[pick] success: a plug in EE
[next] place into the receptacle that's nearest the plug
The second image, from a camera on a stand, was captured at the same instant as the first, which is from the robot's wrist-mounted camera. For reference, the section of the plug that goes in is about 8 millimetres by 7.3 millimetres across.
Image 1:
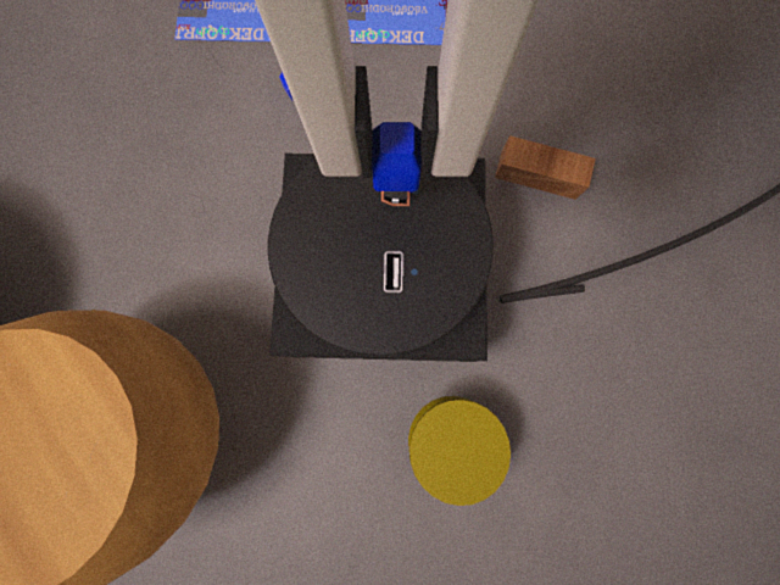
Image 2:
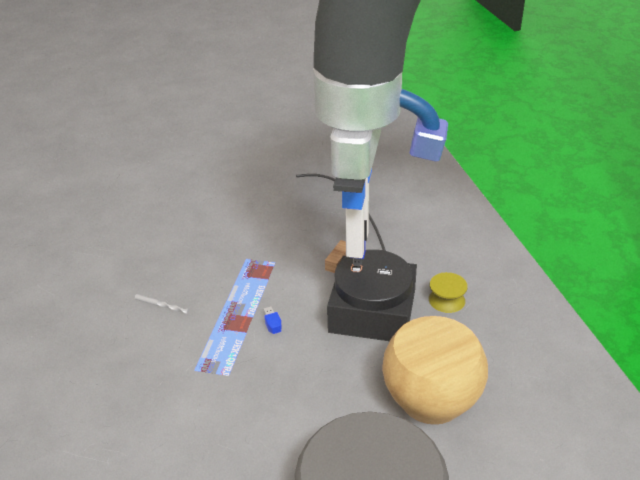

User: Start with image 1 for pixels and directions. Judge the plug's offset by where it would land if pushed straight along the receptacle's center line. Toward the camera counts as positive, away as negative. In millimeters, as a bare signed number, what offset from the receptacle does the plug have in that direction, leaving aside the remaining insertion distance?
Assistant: 1.2
